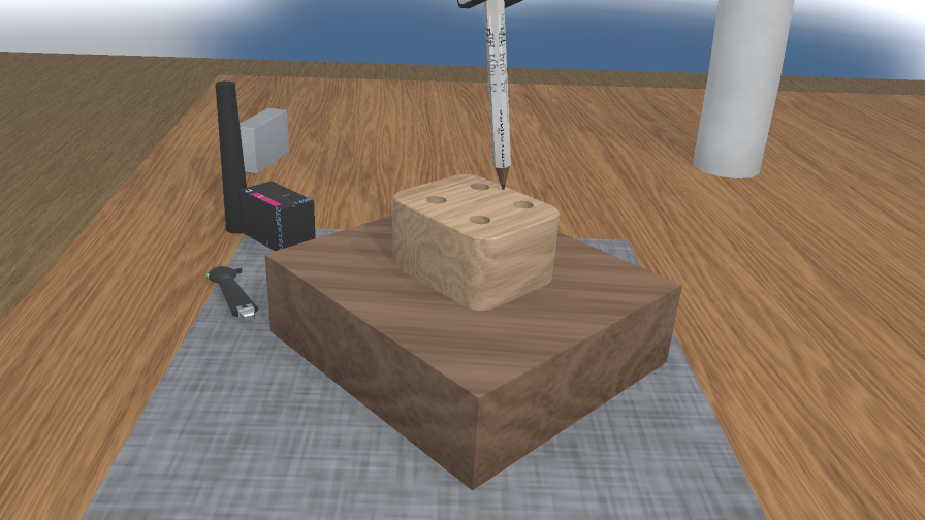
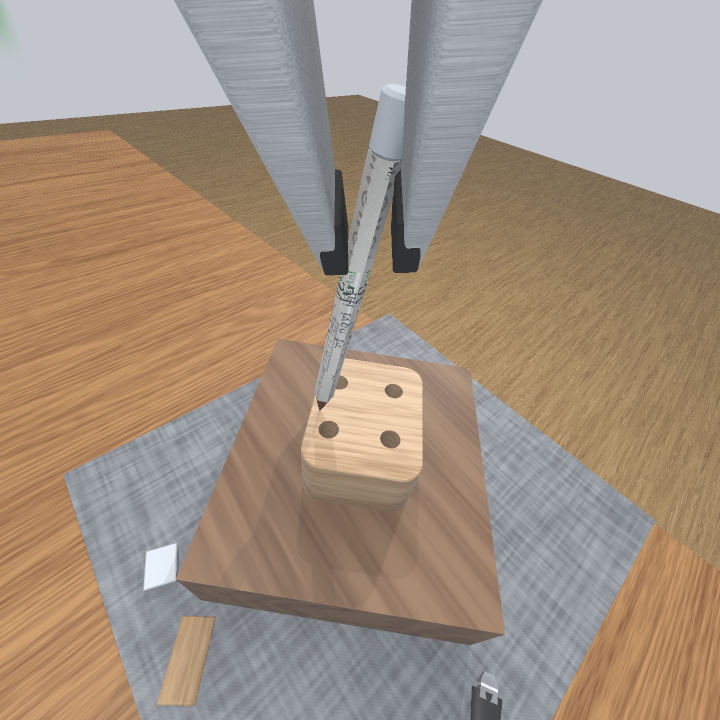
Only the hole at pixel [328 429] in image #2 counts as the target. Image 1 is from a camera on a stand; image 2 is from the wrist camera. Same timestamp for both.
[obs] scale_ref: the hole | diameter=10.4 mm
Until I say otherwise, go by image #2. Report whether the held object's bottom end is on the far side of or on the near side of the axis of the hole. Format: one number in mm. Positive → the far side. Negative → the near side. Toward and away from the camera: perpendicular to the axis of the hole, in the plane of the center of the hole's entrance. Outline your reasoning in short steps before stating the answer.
Image #2: leading end at x=319, y=409, hole at x=328, y=429
Image #1: leading end at x=503, y=189, hole at x=480, y=186
Let g be the gap along the axis, d the offset away from image #2's camera, and s the offset to the right in image #2
s ≈ -5.0 mm
In image #2 it looks 10.0 mm out along the axis: 0.53 g + 0.85 d + 0.02 s = 10.0
In image #1 it looks -0.7 mm out along the axis: 0.93 g - 0.2 d - 0.29 s = -0.7
Solving: g = 0.2 mm, d = 11.7 mm
So: 11.7

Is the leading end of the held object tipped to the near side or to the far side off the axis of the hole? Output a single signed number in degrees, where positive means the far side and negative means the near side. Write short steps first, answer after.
Leading end at x=319, y=409
50 mm back along its center line: x=336, y=347
If it were straight, that would be at x=321, y=341
The difference has a component of 4.7 px to the near side
At about 1.64 px/mm, that's 4.7 / 1.64 = 2.9 mm
Its tail end leans asin(2.9 / 50) = 3° that way, so its leading end points to the far side
So: 3

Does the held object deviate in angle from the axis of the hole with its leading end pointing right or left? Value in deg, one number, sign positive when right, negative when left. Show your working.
Leading end at x=319, y=409
50 mm back along its center line: x=336, y=347
If it were straight, that would be at x=321, y=341
The difference has a component of 14.9 px right
At about 2.37 px/mm, that's 14.9 / 2.37 = 6.3 mm
Its tail end leans asin(6.3 / 50) = 7° that way, so its leading end points left
So: -7
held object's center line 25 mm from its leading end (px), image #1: x=501, y=145
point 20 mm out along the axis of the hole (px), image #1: x=482, y=151
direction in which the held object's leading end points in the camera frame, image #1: [0.07, 0.86, 0.51]
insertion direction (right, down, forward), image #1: [-0.05, 0.89, 0.45]
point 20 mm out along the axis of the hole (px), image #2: x=330, y=406
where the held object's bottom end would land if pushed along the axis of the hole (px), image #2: x=319, y=409
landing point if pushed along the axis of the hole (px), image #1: x=503, y=189

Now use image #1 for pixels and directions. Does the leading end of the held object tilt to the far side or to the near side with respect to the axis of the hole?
far side

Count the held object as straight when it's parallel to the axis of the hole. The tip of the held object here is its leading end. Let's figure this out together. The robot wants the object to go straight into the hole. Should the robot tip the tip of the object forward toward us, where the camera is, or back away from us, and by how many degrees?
Forward toward us, 4 degrees.
